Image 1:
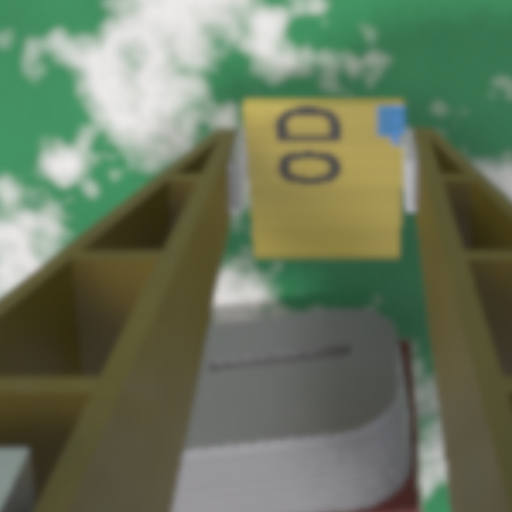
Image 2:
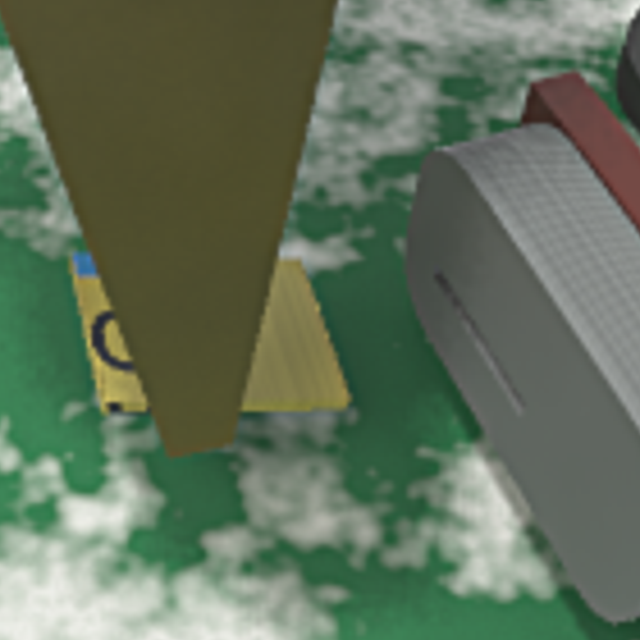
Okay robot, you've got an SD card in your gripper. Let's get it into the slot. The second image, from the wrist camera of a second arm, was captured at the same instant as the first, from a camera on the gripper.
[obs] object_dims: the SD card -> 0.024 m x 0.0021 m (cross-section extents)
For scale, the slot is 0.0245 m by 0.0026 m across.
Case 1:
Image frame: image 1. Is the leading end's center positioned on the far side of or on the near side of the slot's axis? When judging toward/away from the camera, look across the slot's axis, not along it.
Far side
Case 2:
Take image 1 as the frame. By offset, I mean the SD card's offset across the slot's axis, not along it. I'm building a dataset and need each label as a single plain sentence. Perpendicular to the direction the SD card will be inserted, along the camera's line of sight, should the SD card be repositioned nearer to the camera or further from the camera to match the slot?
It should be repositioned nearer to the camera.
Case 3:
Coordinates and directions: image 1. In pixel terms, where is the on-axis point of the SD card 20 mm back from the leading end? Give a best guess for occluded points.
[325, 163]
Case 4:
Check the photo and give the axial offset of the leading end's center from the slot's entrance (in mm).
16.6
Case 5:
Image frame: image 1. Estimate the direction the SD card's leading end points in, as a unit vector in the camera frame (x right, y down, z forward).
[0.00, 0.80, 0.61]
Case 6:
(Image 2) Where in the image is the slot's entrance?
[477, 337]
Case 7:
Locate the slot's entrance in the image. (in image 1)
[279, 358]
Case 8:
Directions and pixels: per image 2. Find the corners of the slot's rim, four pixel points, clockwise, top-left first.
[436, 262], [525, 405], [521, 417], [433, 275]
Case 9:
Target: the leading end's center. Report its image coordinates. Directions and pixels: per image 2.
[323, 331]
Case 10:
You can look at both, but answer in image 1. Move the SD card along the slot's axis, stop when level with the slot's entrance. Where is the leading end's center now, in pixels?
[342, 335]
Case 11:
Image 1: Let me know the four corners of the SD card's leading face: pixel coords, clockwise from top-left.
[255, 249], [398, 249], [398, 258], [254, 258]
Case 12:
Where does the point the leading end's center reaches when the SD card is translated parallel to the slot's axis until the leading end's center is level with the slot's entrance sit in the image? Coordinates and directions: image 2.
[435, 297]
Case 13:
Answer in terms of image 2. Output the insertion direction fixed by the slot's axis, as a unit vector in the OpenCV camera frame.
[0.93, -0.26, 0.26]
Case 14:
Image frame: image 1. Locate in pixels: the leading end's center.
[326, 253]
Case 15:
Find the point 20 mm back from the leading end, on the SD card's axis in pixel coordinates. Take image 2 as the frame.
[178, 331]
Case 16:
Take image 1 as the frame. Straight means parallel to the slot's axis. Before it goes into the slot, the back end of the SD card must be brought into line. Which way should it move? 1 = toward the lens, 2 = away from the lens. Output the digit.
2
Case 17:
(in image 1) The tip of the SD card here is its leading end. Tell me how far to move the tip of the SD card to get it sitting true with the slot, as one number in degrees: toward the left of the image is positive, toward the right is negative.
-6°
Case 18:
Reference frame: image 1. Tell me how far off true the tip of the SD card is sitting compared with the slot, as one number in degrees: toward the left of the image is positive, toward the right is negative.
6°
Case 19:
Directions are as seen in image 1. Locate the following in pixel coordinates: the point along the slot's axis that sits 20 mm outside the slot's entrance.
[257, 257]
